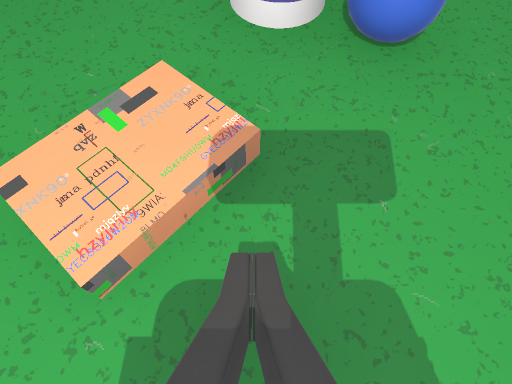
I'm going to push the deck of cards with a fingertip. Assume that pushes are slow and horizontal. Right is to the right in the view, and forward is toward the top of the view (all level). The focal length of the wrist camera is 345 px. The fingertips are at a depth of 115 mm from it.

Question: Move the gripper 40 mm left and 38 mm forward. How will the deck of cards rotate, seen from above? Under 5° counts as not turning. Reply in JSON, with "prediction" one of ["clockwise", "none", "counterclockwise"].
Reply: {"prediction": "none"}
